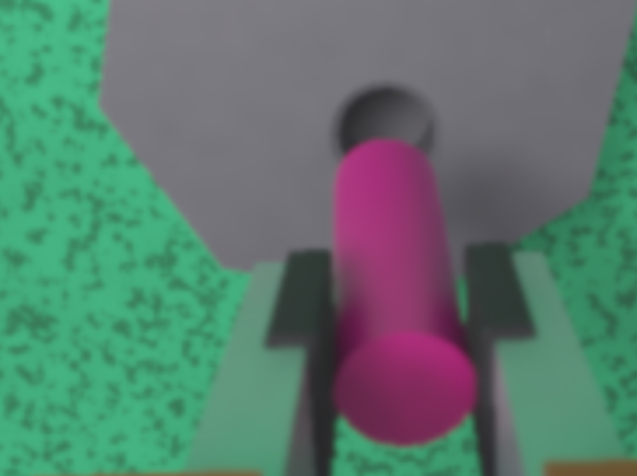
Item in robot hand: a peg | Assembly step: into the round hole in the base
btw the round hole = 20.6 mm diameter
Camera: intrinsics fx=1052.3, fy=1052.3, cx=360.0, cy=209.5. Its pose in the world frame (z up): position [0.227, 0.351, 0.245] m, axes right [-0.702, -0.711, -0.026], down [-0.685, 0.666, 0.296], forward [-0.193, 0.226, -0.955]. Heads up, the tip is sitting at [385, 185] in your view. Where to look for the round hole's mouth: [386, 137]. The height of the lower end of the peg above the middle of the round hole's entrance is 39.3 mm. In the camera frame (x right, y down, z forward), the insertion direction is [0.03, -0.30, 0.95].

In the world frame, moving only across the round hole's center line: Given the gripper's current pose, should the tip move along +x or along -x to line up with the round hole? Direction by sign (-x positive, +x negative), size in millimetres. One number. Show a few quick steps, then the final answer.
Move right ≈ 0.0 mm, along [-0.70, -0.71, 0.00]
Move toward the bottom of the picture ≈ 0.6 mm, along [-0.71, 0.70, 0.00]
x: 0.0 × -0.7 + 0.6 × -0.71 = -0.4 mm
Answer: +0.4
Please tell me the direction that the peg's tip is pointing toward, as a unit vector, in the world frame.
[0.16, -0.09, -0.98]
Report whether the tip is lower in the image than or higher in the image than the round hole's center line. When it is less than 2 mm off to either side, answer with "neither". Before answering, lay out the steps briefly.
Tip at [385, 185], round hole at [386, 137]
Gap along the axis ≈ 39.3 mm
Pushed straight in, it lands at [386, 134]
Its miss has a component of 2.5 px toward the top of the picture
Scale that way ≈ 4.62 px/mm
Offset = 2.5 / 4.62 = 0.5 mm
Answer: neither
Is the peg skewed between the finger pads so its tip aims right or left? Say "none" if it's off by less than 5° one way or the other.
none
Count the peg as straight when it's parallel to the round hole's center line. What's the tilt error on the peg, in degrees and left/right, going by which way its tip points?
3° left
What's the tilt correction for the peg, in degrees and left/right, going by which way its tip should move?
3° right
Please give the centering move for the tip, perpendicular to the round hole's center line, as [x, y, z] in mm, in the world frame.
[-0.4, 0.4, 0.0]
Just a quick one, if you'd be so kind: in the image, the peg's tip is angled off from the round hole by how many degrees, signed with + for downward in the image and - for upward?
-10°
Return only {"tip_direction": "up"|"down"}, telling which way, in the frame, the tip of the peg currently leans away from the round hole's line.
{"tip_direction": "up"}
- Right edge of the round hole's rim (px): [435, 137]
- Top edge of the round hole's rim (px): [386, 89]
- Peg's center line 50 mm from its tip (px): [401, 349]
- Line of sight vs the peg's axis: 26°
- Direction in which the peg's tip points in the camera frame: [-0.02, -0.46, 0.89]
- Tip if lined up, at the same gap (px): [385, 188]
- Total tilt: 10°
